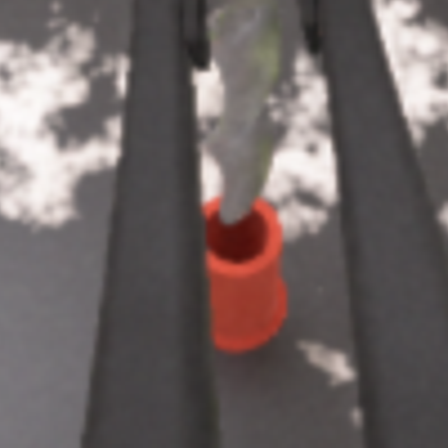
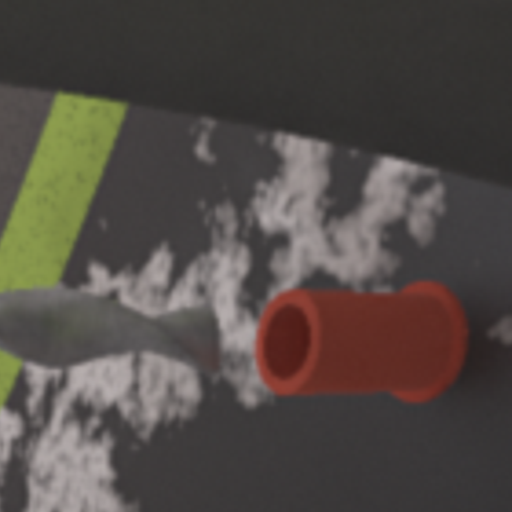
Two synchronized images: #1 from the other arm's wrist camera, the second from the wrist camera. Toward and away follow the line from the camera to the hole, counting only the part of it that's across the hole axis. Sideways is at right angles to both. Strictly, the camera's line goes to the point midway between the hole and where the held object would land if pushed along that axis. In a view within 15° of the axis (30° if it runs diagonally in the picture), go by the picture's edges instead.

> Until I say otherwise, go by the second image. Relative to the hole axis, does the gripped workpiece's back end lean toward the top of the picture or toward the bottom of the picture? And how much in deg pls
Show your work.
Leading end at (210, 339)
30 mm back along its center line: (31, 325)
If it were straight, that would be at (30, 328)
The difference has a component of 2.6 px toward the top of the picture
At about 7.21 px/mm, that's 2.6 / 7.21 = 0.4 mm
Its back end leans asin(0.4 / 30) = 1° that way, so its leading end points toward the bottom of the picture
Answer: Up, 1 degree
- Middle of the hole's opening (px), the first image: (236, 233)
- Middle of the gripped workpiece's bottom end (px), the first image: (237, 196)
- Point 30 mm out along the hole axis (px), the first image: (238, 152)
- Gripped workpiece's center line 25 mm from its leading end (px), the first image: (240, 121)
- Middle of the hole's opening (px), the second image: (286, 341)
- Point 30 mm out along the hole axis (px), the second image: (122, 335)
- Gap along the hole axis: 14.6 mm
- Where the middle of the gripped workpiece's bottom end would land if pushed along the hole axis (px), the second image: (286, 341)
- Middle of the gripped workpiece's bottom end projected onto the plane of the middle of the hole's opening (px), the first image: (236, 233)
